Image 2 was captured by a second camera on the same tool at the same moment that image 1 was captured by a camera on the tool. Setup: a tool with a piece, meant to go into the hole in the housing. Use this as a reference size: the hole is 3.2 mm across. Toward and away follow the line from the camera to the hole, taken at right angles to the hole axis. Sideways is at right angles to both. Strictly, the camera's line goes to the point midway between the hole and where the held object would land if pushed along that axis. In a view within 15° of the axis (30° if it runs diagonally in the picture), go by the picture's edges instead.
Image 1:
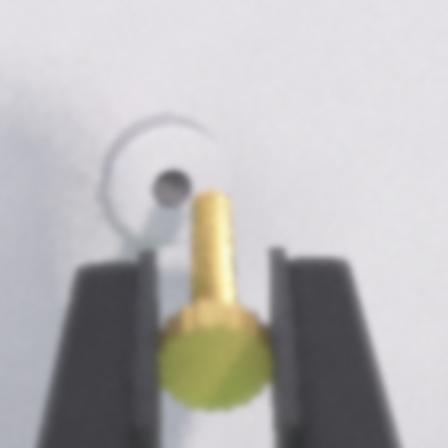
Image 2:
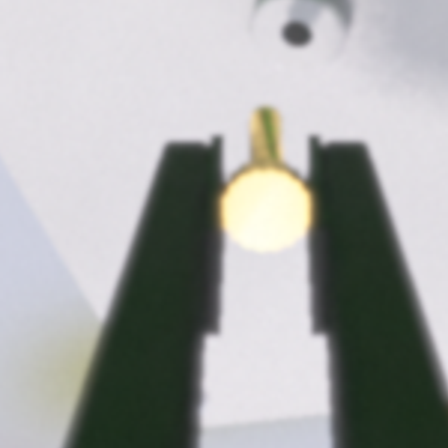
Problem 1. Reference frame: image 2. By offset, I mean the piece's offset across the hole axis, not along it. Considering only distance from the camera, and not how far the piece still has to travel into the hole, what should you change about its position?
Move it closer to the camera
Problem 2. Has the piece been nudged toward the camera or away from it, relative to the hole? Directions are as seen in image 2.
Away from it
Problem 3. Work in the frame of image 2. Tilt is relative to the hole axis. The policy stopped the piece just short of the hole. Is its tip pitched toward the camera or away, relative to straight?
Its tip is pitched away from the camera.
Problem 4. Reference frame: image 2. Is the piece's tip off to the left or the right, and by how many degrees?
The left, 7°
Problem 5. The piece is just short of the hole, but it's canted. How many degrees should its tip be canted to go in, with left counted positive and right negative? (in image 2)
-7°
